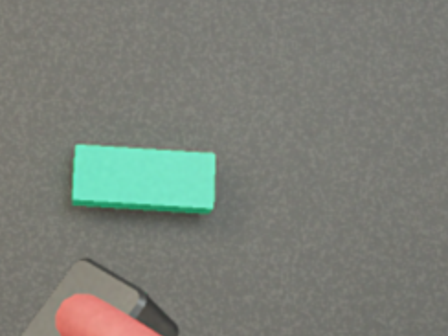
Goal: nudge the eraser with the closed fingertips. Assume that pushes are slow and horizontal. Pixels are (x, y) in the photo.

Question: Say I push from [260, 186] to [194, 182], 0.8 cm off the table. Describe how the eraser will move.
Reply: It slides along with almost no turn.
